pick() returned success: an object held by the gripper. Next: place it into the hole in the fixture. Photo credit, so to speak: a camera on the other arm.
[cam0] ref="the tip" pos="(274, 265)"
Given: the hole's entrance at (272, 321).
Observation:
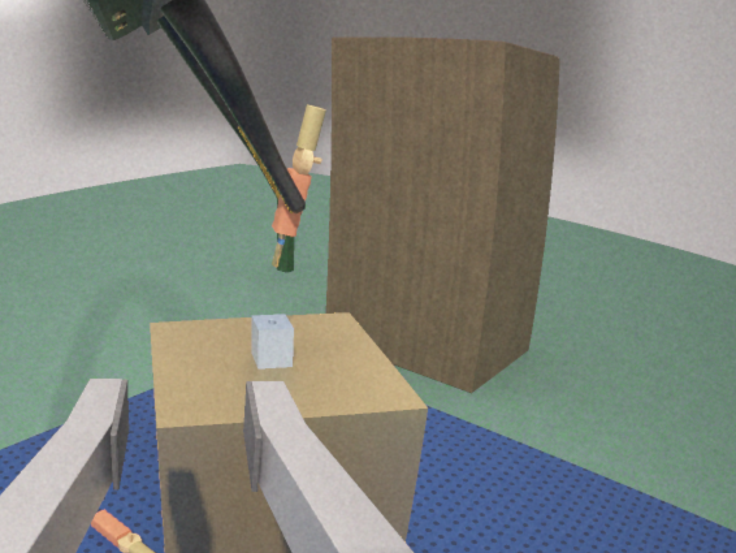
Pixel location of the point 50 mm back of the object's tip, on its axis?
(308, 138)
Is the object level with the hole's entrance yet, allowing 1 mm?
No
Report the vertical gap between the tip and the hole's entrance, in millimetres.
22.5 mm
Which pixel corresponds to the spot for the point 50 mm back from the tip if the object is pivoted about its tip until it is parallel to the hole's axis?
(275, 133)
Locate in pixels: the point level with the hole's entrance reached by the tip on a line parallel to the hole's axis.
(273, 320)
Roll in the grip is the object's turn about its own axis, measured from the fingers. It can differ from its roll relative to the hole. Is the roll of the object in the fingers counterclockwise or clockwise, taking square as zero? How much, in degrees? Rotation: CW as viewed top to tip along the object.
Hard to tell from this view: probably between 20° clockwise and 29° counterclockwise. I'd look again from closer, or from another side.
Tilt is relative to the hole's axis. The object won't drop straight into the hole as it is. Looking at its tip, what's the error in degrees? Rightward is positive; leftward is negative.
-14°
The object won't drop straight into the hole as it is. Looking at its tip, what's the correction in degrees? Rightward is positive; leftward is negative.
+14°
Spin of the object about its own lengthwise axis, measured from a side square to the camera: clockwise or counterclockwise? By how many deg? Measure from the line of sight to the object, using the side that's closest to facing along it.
Unclear from this view: somewhere between 15° clockwise and 34° counterclockwise. A closer look or another angle would help.
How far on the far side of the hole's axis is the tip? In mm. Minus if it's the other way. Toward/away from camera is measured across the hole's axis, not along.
1.9
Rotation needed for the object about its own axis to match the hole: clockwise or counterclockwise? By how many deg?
Unclear from this view: probably between 10° clockwise and 39° counterclockwise. I'd look again from closer, or from another side.
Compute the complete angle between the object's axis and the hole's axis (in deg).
14°
